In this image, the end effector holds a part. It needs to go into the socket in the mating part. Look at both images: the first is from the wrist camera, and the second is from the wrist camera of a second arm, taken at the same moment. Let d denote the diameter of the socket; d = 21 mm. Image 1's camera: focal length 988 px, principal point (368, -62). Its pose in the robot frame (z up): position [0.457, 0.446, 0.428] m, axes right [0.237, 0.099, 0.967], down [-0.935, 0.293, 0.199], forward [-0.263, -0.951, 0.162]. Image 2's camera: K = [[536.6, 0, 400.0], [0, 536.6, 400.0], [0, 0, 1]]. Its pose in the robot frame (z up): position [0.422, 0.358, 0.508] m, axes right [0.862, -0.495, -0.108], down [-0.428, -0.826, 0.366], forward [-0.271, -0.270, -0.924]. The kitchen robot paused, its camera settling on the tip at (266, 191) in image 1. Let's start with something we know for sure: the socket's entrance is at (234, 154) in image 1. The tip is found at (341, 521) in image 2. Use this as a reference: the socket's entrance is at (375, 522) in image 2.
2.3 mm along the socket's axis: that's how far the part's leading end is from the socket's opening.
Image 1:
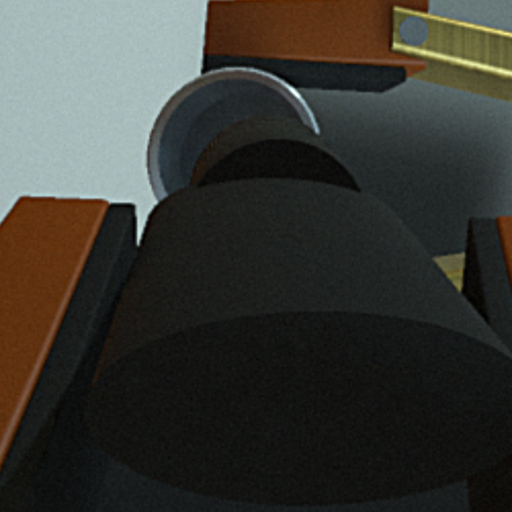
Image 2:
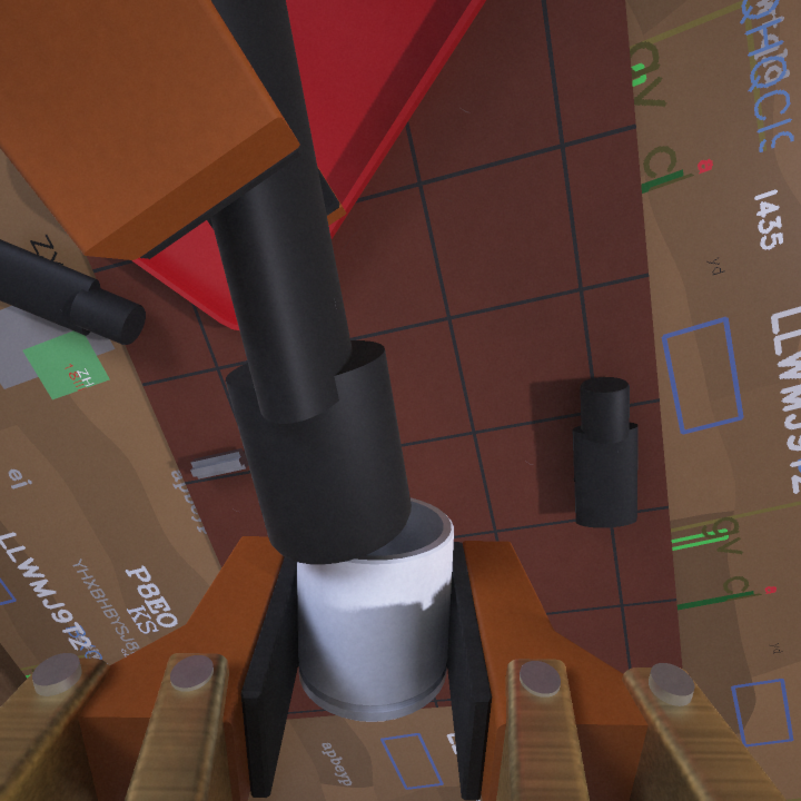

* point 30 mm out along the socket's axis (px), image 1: (208, 143)
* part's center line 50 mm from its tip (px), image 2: (259, 147)
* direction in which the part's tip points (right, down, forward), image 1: [-0.15, 0.06, 0.99]
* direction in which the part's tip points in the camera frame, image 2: [0.15, 0.93, 0.32]
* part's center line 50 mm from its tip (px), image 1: (294, 303)
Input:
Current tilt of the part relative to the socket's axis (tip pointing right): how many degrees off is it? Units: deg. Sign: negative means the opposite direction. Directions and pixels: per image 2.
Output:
11
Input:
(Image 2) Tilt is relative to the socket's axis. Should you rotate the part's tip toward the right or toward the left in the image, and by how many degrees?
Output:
Toward the left, 11°
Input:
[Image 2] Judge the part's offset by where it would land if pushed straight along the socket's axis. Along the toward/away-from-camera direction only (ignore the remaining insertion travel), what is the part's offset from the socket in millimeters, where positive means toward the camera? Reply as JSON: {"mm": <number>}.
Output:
{"mm": 4.7}
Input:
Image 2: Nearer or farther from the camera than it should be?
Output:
nearer
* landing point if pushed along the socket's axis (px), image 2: (341, 536)
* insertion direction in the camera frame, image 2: [-0.03, 0.98, 0.21]
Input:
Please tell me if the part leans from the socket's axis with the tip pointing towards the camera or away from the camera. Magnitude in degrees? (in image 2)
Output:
away, 6°
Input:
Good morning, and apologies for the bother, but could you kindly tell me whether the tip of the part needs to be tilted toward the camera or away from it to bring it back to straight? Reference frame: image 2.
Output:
Toward
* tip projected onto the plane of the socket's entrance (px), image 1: (267, 191)
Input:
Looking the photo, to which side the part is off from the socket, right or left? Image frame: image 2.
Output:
Left
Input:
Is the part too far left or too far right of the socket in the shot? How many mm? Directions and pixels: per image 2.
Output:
Left, 5.1 mm
